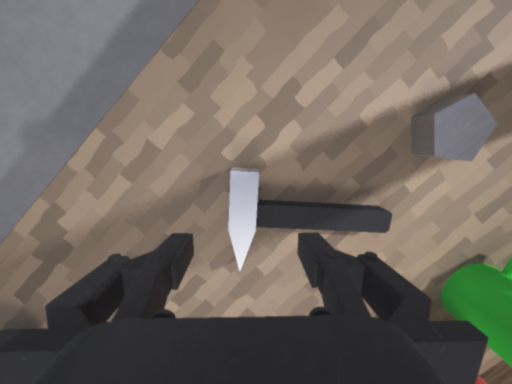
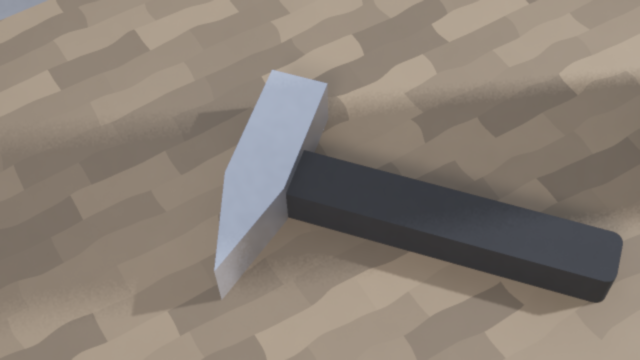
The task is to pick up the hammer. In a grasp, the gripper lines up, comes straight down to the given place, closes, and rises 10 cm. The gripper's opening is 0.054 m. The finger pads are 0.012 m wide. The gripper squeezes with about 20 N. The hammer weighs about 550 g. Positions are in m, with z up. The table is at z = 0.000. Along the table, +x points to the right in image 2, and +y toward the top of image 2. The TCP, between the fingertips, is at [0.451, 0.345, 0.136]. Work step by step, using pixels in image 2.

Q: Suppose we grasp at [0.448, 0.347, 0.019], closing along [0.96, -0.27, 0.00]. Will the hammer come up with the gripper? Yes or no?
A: Open fingertips: [229, 111] and [340, 135]
Their height above the table: 0.019 m
Way in: clear.
The fingers overlap it by 0.008 m from their tips.
Width at the pads: 0.028 m
Once gripped, the pads press on it head-on.
Weight: about 550 g
Center of mass: [284, 170], 0.022 m horizontally from the middle of where it's gripped
The pads can hold that.
Answer: Yes
